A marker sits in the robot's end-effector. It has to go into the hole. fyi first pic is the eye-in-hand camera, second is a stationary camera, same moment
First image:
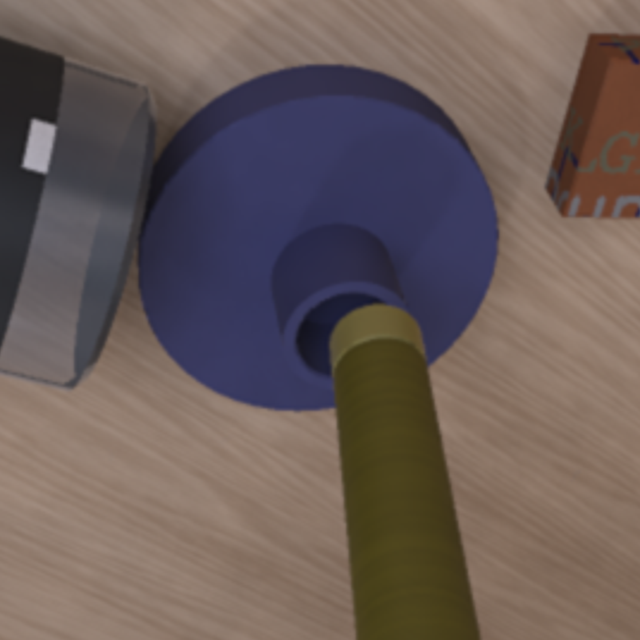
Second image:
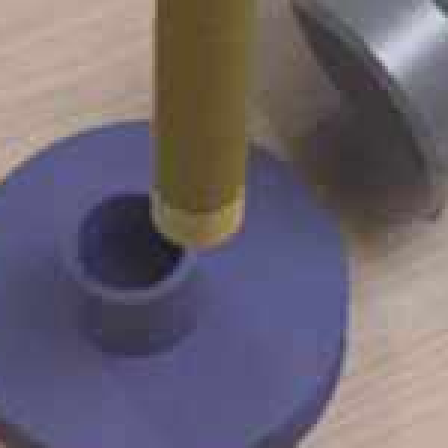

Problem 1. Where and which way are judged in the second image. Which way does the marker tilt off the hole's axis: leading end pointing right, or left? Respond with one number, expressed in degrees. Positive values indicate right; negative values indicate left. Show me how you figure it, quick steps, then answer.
Leading end at (197, 212)
50 mm back along its center line: (204, 37)
If it were straight, that would be at (190, 58)
The difference has a component of 14.8 px right
At about 6.1 px/mm, that's 14.8 / 6.1 = 2.4 mm
Its rear end leans asin(2.4 / 50) = 3° that way, so its leading end points left
Answer: -3

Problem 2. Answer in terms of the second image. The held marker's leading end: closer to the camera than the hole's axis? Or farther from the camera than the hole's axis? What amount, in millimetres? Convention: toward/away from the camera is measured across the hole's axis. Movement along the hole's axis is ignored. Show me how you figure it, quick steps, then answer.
The second image: leading end at (197, 212), hole at (130, 240)
The first image: leading end at (375, 340), hole at (347, 337)
Let g be the gap along the axis, d the offset away from the second image's camera, and s the offset to the right in the second image
s ≈ 12.6 mm
In the second image it looks 3.9 mm out along the axis: 0.5 g + 0.87 d - 0.02 s = 3.9
In the first image it looks 4.6 mm across the axis (right is positive): -0.98 d - 0.22 s = 4.6
Solving: g = 21.4 mm, d = -7.5 mm
Answer: 7.5 mm closer

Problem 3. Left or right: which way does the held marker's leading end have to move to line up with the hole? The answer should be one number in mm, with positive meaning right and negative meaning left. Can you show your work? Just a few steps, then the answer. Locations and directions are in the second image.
Leading end at (197, 212), hole at (130, 240)
Gap along the axis ≈ 21.6 mm
Pushed straight in, it lands at (199, 271)
Its miss has a component of 67.0 px right
Scale that way ≈ 5.34 px/mm
Offset = 67.0 / 5.34 = 12.5 mm
Answer: -12.5

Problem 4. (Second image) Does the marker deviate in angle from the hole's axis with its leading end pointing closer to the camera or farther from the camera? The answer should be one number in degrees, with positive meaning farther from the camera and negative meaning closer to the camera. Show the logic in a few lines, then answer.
Leading end at (197, 212)
50 mm back along its center line: (204, 37)
If it were straight, that would be at (190, 58)
The difference has a component of 20.5 px farther from the camera
At about 5.14 px/mm, that's 20.5 / 5.14 = 4.0 mm
Its rear end leans asin(4.0 / 50) = 5° that way, so its leading end points closer to the camera
Answer: -5
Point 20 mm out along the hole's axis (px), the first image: (364, 398)
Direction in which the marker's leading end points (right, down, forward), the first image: [0.04, -0.68, 0.73]
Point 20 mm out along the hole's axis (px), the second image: (125, 185)
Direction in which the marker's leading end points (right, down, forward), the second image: [-0.04, 0.50, 0.86]
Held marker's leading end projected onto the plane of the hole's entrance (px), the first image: (355, 275)
